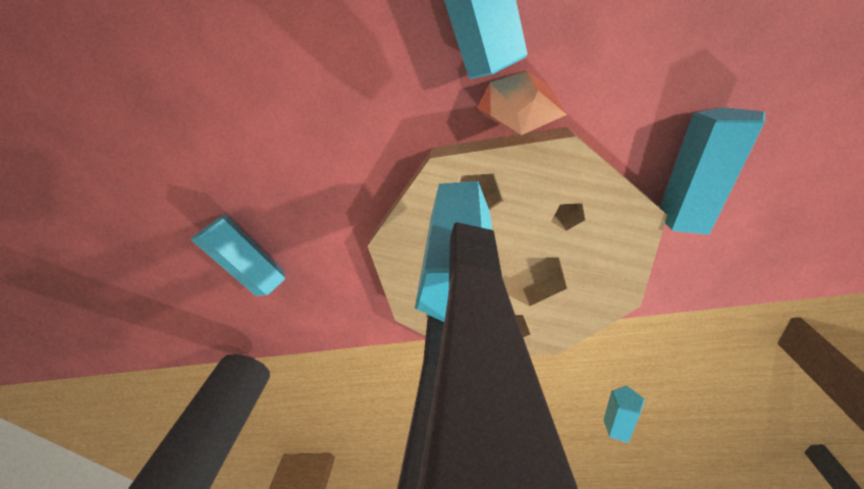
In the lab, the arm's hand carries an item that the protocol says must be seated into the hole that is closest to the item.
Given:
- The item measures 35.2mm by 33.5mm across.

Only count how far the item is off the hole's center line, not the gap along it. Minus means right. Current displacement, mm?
12 mm
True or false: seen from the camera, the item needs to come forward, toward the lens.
False
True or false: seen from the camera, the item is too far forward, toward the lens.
True
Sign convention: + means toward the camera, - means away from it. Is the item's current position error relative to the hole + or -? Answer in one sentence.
The error is +.
